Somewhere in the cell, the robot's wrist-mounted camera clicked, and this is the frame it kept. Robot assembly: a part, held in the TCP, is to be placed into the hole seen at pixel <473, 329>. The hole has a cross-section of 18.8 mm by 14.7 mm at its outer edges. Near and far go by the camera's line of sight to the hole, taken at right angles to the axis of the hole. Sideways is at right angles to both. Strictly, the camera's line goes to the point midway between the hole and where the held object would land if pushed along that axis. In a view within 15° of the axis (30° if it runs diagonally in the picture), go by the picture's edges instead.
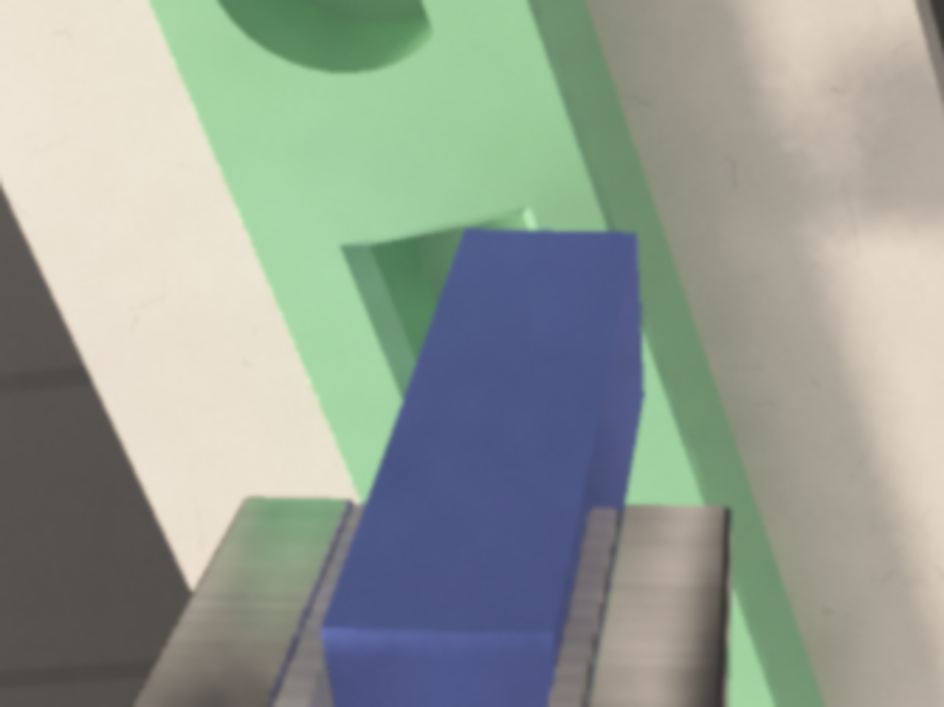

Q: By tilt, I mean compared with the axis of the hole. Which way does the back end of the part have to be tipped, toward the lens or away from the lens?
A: Toward the lens
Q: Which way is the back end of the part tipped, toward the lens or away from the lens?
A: Away from the lens
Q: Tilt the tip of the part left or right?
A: Right
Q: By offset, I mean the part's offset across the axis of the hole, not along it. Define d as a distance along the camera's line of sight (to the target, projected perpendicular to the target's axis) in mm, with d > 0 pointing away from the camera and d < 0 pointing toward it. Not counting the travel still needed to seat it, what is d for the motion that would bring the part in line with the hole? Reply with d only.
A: 11.8
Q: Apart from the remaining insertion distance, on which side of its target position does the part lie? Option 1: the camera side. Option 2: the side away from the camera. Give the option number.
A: 1
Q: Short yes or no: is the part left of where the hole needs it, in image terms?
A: No
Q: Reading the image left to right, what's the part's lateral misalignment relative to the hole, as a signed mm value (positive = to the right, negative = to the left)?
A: +6.2 mm
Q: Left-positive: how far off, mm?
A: -6.2 mm
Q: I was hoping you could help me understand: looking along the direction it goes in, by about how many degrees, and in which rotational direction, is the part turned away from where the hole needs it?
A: 16° clockwise
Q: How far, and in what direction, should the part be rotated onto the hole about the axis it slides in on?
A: 16 degrees counterclockwise
